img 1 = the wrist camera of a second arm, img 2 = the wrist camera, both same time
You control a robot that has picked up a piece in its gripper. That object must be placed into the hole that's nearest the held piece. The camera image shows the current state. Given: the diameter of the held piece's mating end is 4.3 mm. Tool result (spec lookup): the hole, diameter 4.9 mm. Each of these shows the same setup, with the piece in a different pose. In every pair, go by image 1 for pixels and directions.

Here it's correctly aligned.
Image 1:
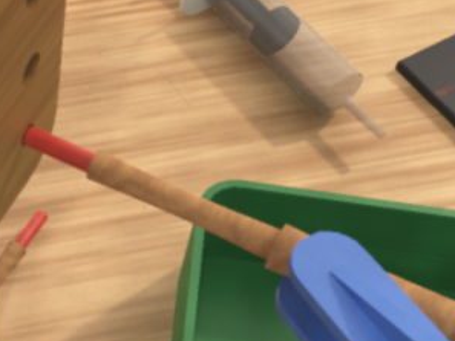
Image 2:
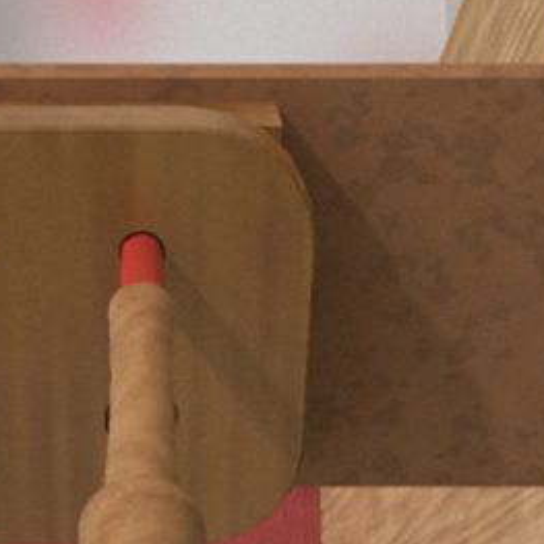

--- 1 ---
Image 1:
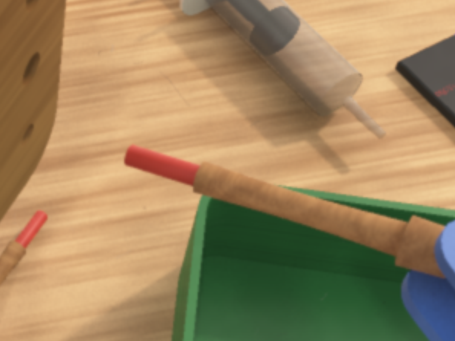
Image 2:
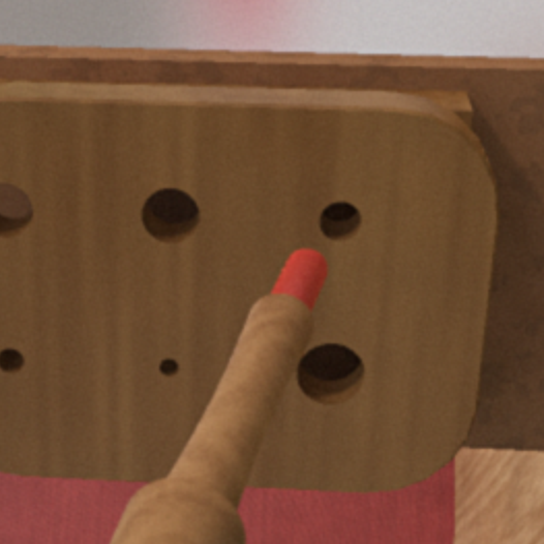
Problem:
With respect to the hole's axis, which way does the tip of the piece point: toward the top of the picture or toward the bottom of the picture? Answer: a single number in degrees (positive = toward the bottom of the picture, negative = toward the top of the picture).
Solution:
6
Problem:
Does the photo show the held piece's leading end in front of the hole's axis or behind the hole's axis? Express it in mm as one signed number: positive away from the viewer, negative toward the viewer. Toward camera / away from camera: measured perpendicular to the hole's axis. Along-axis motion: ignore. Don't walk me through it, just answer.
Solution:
-1.6
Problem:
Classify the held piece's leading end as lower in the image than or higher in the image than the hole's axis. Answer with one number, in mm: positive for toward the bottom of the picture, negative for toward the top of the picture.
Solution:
-4.5
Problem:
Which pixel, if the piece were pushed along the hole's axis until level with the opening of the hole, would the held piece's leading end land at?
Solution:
(34, 113)
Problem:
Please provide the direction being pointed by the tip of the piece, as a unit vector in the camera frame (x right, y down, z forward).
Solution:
[-0.84, -0.33, 0.43]

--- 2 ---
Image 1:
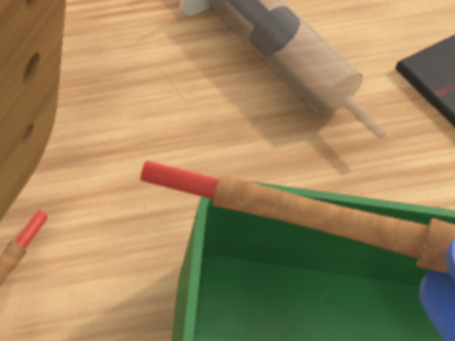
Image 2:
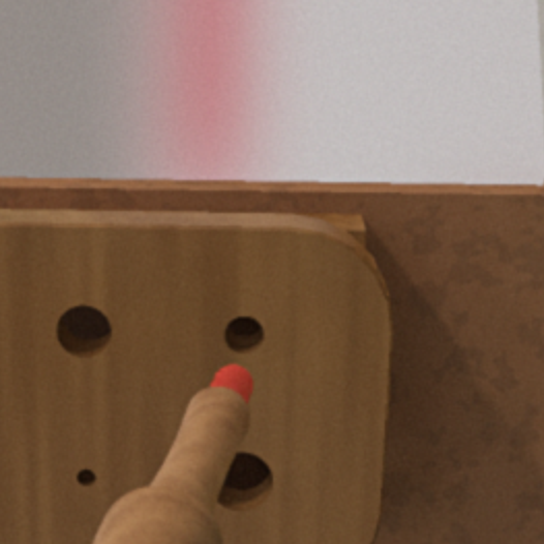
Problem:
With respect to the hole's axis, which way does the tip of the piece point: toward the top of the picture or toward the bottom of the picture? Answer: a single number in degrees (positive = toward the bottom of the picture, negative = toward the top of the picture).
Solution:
9
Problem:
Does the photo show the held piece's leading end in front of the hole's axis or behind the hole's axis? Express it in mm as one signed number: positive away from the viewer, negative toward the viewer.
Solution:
0.8
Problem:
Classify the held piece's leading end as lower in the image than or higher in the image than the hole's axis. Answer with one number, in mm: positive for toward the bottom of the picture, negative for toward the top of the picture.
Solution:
-2.9
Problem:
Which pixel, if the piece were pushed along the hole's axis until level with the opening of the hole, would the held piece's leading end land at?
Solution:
(34, 122)
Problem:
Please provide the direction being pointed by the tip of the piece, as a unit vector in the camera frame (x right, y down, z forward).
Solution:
[-0.91, -0.28, 0.30]

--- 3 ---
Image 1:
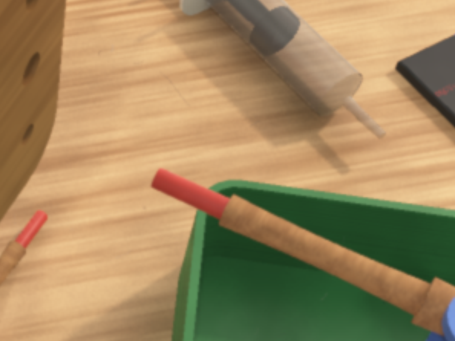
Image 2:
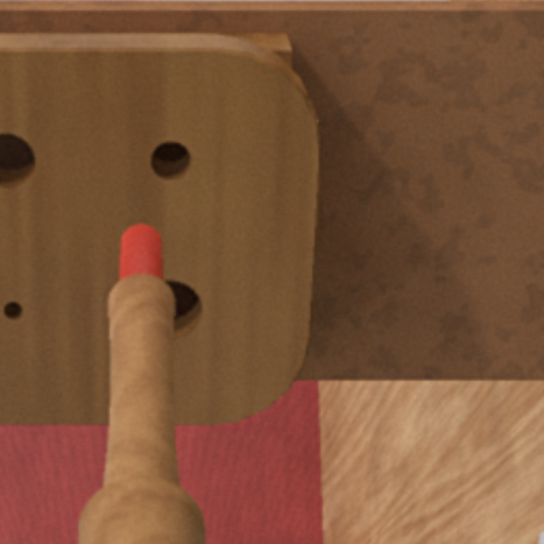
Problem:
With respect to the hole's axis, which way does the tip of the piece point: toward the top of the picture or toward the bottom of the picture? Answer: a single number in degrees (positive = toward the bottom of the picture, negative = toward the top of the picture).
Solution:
-1
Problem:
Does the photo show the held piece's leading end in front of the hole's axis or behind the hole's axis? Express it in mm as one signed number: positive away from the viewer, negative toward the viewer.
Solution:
-2.5
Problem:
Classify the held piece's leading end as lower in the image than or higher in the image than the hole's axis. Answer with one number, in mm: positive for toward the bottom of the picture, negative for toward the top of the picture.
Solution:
-2.6
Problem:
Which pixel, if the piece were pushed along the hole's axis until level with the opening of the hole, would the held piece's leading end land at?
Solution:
(29, 121)
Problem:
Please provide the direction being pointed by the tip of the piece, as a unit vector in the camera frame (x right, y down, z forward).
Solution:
[-0.85, -0.44, 0.30]

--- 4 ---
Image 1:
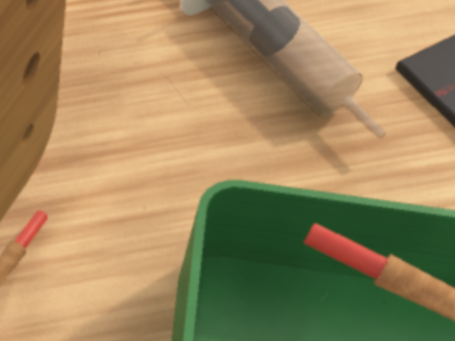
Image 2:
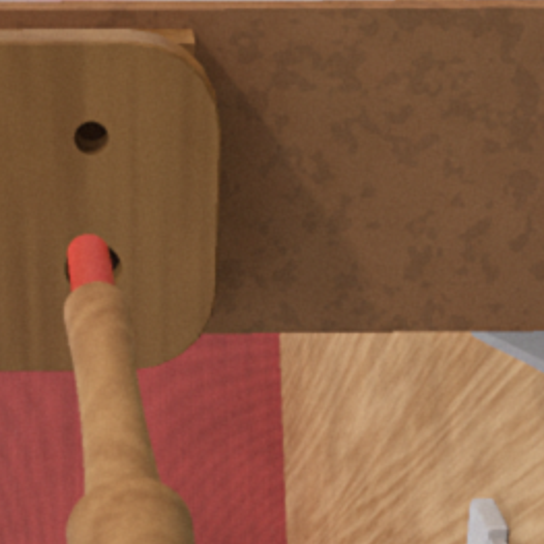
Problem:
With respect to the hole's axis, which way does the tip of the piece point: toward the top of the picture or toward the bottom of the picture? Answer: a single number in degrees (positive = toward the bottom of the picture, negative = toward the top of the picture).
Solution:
-2
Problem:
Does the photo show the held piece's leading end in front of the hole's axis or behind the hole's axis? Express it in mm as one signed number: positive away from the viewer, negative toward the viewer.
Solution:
4.1
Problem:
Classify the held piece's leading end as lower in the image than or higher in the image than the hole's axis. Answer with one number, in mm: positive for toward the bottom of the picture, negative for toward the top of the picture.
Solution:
-4.7
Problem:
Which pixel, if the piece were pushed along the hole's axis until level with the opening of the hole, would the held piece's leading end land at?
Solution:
(42, 115)
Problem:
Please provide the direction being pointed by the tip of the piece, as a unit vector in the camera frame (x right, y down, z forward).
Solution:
[-0.85, -0.47, 0.23]
